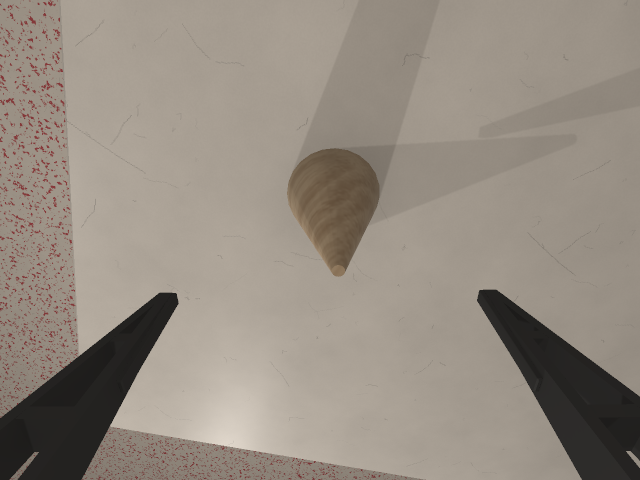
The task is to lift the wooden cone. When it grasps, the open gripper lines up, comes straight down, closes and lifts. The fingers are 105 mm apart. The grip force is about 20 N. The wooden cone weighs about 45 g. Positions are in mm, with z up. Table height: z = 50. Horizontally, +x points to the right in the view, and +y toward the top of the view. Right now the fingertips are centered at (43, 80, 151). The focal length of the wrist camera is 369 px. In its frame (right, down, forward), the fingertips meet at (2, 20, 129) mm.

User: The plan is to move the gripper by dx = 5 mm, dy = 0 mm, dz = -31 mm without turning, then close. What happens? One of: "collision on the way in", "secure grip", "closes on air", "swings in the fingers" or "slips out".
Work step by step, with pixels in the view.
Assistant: Open fingertips: (214, 254) and (461, 251)
Their height above the table: 70 mm
Way in: clear.
The fingers overlap it by 16 mm from their tips.
Width at the pads: 14 mm
Once gripped, the pads press on it about 15° from head-on.
Weight: about 45 g
Center of mass: (334, 209), 1 mm horizontally from the middle of where it's gripped
The pads can hold that.
Answer: secure grip

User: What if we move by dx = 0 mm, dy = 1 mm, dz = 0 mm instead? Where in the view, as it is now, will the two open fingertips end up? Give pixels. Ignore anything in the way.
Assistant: (177, 294) and (478, 292)

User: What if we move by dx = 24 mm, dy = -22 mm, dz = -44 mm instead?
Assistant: (267, 283) and (485, 281)

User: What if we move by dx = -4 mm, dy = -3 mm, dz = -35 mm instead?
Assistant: (197, 256) and (436, 254)

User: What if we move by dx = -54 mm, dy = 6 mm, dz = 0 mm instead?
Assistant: (20, 281) and (323, 278)
